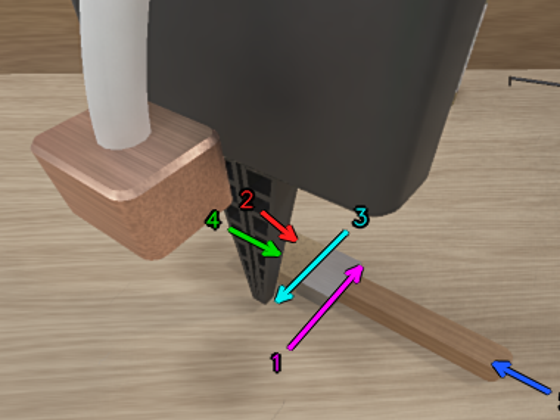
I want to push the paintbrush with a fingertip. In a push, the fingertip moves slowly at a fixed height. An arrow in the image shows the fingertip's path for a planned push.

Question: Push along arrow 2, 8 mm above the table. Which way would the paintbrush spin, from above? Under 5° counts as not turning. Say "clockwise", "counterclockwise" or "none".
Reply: none
